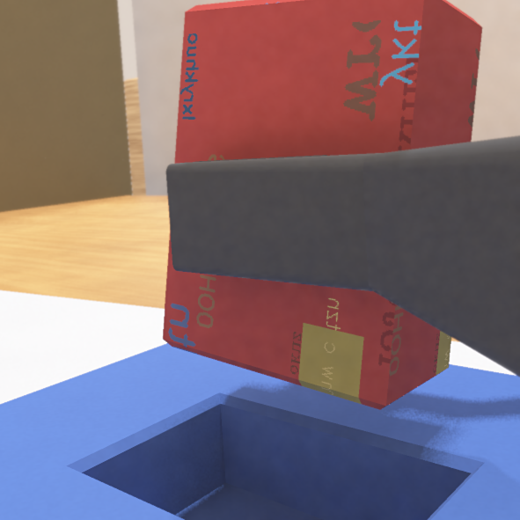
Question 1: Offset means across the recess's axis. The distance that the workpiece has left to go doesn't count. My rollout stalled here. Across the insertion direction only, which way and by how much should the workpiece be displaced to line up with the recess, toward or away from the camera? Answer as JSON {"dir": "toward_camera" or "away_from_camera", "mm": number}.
{"dir": "toward_camera", "mm": 9.1}
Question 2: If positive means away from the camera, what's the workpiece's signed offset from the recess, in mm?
+9.1 mm
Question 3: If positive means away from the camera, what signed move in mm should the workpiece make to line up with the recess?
-9.1 mm
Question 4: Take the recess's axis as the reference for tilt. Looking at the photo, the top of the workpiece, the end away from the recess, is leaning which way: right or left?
right
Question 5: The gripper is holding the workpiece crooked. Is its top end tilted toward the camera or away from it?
away
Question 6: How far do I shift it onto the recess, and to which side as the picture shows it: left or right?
4.8 mm to the left
